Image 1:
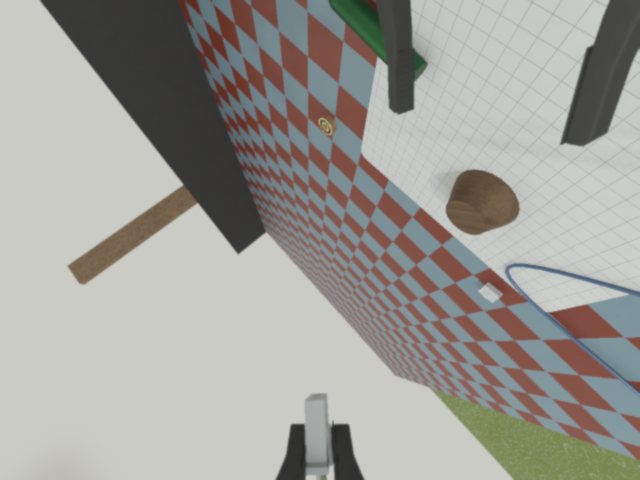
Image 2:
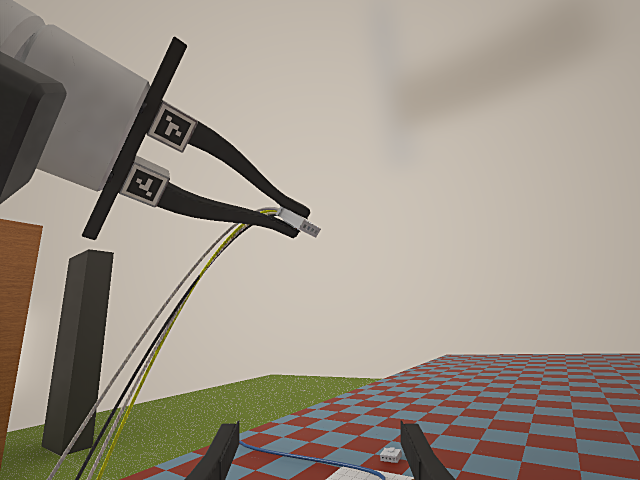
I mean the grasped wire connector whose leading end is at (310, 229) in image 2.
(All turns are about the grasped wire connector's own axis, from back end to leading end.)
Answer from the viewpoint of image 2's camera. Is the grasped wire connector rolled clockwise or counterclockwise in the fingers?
Clockwise

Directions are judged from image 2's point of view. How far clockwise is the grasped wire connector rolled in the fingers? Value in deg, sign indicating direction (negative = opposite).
5
